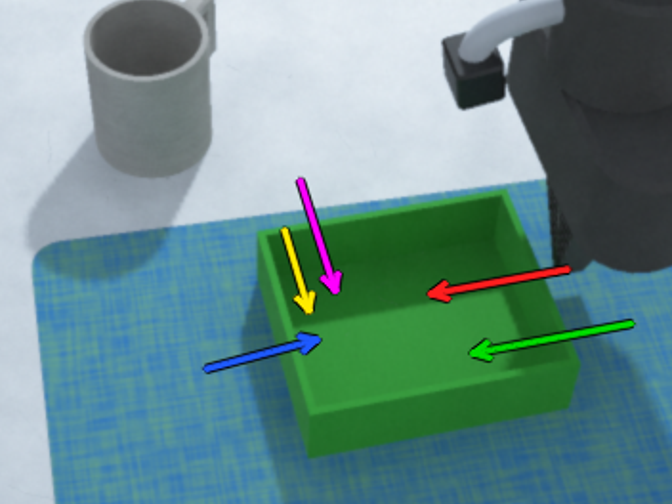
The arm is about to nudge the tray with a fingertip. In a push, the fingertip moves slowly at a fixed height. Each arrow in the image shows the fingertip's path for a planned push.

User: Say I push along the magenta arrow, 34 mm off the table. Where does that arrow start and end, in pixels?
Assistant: From (300, 180) to (335, 290)

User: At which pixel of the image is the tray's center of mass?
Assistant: (409, 326)

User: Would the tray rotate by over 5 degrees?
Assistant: Yes.
